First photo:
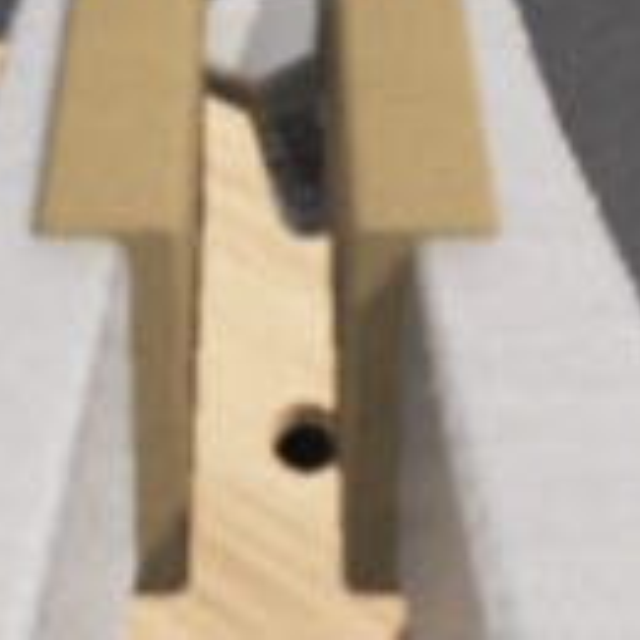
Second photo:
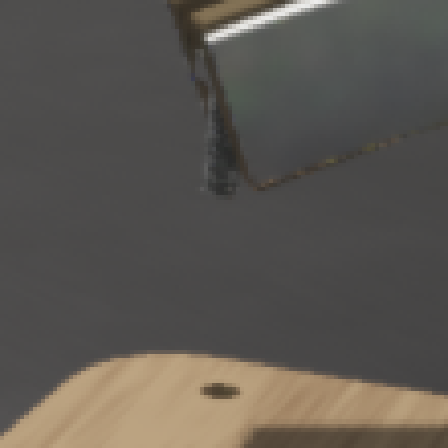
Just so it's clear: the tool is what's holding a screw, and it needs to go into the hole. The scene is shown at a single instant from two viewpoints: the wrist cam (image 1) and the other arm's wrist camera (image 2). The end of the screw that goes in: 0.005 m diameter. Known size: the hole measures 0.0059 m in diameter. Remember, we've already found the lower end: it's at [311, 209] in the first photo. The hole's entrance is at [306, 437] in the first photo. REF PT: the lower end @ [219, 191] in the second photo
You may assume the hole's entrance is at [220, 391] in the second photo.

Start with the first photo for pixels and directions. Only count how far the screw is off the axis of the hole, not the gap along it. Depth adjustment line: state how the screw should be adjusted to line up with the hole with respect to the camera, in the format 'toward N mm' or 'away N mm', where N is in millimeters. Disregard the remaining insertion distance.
toward 1.1 mm

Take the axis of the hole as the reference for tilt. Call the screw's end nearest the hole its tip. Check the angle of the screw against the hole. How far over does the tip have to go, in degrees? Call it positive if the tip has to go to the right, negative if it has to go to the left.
-9°
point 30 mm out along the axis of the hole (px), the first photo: [311, 223]
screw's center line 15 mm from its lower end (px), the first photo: [276, 82]
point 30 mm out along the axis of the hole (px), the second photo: [227, 189]
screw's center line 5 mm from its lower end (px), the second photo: [222, 158]
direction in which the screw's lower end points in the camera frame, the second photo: [-0.04, 0.79, 0.61]
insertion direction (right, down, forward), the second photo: [-0.01, 0.88, 0.48]
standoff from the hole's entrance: 29.8 mm
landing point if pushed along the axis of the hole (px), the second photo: [212, 391]
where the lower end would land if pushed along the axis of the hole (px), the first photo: [306, 423]
